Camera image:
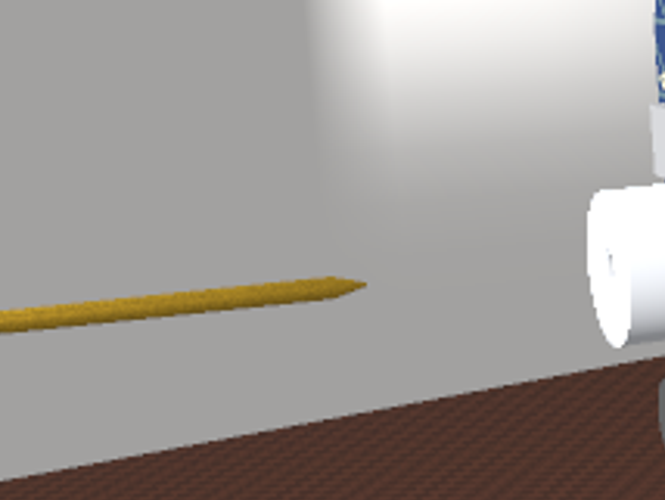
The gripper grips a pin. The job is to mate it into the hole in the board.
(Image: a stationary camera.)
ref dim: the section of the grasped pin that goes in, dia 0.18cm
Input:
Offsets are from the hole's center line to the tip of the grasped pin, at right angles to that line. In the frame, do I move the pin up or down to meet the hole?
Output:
down

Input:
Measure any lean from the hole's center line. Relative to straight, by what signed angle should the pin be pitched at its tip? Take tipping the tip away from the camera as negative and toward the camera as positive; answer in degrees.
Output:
-5°

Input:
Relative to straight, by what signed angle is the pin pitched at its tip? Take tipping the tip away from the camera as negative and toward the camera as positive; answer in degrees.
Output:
+5°

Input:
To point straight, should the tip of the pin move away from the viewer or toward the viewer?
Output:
away

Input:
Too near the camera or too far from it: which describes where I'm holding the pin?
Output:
Too near the camera.
